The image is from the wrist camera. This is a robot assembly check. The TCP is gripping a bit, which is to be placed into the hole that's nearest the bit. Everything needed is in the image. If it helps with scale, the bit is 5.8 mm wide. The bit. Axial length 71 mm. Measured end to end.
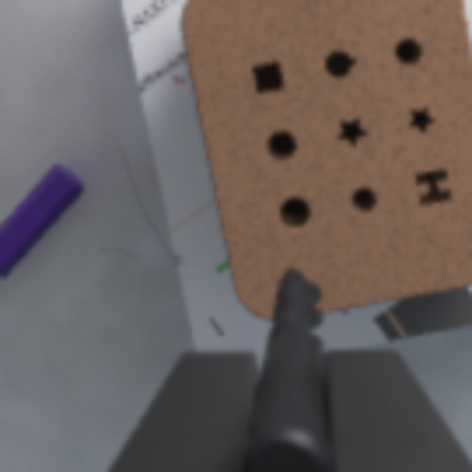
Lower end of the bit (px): [300, 287]
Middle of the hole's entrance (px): [295, 212]
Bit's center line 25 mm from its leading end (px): [296, 328]
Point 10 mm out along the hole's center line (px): [294, 218]
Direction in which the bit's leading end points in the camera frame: [0.04, -0.28, 0.96]
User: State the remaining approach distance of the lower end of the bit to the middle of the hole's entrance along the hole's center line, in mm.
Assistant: Unclear from nearly end-on: probably 59 to 81 mm. A look from the side would settle it.
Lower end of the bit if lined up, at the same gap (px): [292, 271]
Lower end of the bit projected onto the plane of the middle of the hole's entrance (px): [299, 223]
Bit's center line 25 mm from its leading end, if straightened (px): [300, 327]
